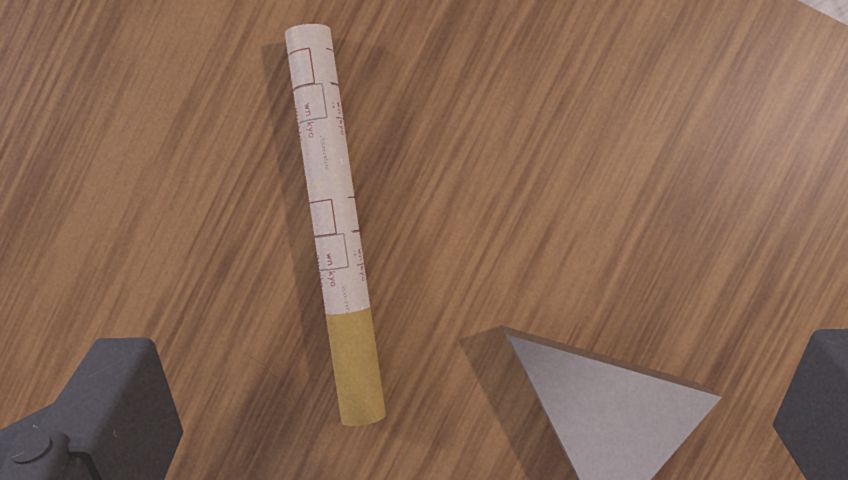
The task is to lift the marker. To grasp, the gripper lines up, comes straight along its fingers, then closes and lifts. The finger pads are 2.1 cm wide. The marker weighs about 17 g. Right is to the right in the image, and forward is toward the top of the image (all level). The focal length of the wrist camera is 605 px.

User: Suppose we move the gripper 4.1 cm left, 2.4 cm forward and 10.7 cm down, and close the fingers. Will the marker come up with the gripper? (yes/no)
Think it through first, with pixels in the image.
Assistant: Open fingertips: (179, 232) and (489, 228)
Their height above the table: 1.3 cm
Way in: clear.
The fingers overlap it by 1.0 cm from their tips.
Width at the pads: 1.5 cm
Once gripped, the pads press on it about 10° from head-on.
Weight: about 17 g
Center of mass: (336, 228)
The pads can hold that.
Answer: yes

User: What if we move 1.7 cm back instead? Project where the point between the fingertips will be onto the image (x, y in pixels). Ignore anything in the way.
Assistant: (480, 478)

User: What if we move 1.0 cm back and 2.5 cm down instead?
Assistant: (469, 399)

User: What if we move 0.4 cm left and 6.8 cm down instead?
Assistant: (443, 318)

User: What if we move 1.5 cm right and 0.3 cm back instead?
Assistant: (567, 399)

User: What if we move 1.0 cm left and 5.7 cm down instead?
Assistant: (424, 325)

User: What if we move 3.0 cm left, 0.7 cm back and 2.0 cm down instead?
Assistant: (328, 392)
